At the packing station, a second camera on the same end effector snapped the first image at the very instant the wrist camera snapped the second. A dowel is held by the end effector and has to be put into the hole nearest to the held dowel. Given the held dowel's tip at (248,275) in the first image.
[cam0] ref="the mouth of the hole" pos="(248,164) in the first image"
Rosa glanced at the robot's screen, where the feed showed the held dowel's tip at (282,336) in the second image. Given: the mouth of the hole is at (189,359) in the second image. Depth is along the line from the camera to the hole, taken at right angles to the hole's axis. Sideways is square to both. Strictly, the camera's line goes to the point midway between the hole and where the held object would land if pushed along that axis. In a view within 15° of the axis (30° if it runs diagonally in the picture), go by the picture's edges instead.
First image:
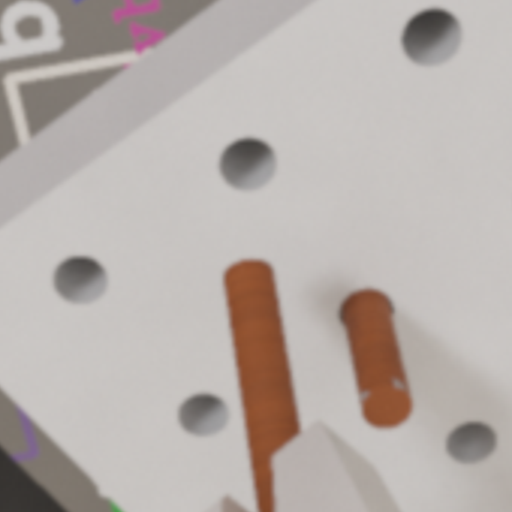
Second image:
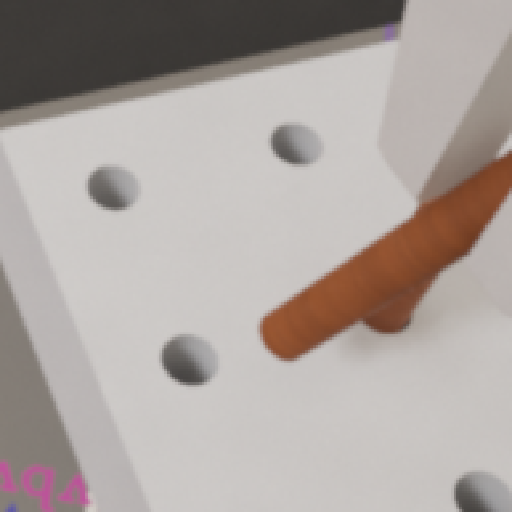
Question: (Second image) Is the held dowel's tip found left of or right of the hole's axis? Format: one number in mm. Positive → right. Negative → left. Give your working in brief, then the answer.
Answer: Tip at (282,336), hole at (189,359)
Gap along the axis ≈ 10.2 mm
Pushed straight in, it lands at (255,384)
Its miss has a component of 69.8 px right
Scale that way ≈ 10.29 px/mm
Offset = 69.8 / 10.29 = 6.8 mm
Answer: +6.8
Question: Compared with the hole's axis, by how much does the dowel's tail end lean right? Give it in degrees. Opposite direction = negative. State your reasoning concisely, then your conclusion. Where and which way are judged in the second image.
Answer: Tip at (282,336)
20 mm back along its center line: (430,241)
If it were straight, that would be at (345,221)
The difference has a component of 86.3 px right
At about 12.77 px/mm, that's 86.3 / 12.77 = 6.8 mm
Its tail end leans asin(6.8 / 20) = 20° that way, so its tip points left
Answer: +20
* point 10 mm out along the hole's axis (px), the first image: (253,211)
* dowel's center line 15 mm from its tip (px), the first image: (268,401)
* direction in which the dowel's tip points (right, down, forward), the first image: [-0.10, -0.84, 0.53]
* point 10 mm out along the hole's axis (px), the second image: (211,311)
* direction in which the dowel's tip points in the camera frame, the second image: [-0.38, 0.42, 0.82]
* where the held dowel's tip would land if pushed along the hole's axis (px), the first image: (243,225)
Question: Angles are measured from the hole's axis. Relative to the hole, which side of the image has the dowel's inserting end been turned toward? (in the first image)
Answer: Left
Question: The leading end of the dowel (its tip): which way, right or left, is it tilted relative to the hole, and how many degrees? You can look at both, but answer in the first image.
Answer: Left, 2°
